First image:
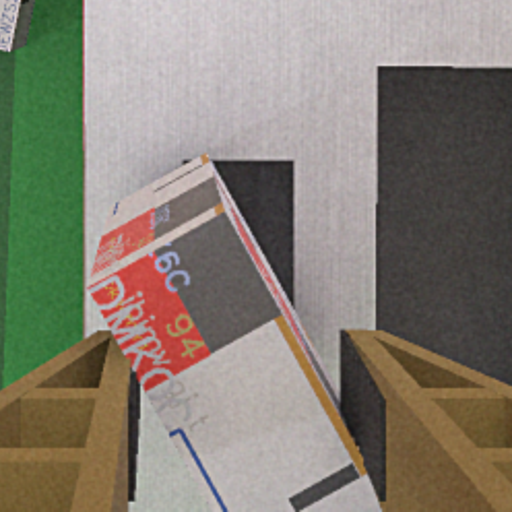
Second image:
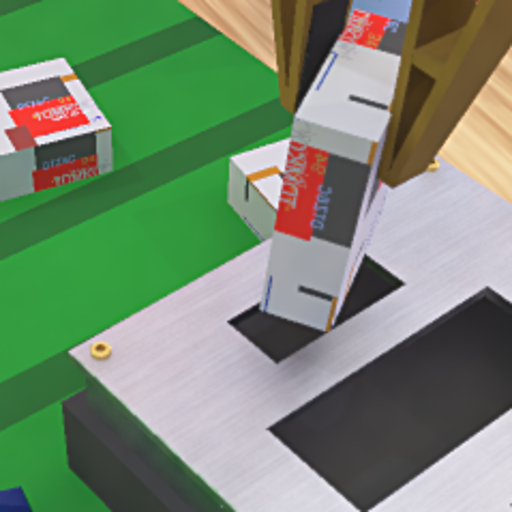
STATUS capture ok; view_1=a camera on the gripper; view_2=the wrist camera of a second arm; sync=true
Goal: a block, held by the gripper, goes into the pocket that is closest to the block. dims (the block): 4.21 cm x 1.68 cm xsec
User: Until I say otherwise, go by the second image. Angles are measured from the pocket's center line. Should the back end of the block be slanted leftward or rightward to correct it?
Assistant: It should be slanted leftward.
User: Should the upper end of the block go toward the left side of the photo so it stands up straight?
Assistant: Yes
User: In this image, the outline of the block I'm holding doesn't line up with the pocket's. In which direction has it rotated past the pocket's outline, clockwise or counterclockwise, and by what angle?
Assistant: Counterclockwise, 29°.
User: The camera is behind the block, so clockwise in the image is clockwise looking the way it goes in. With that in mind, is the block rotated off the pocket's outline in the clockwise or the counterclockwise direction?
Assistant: It's rotated off in the counterclockwise direction.
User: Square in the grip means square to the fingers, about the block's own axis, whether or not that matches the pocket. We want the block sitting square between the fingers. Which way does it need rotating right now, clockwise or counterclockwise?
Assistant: It needs rotating clockwise, by 29°.
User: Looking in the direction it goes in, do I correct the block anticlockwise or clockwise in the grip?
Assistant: clockwise
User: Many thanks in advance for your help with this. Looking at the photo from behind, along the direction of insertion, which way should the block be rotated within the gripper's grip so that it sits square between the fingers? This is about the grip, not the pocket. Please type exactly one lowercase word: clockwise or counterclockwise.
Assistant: clockwise
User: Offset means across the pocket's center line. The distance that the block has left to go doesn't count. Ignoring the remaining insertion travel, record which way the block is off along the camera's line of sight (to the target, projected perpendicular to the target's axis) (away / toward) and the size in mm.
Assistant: Away, 2.7 mm
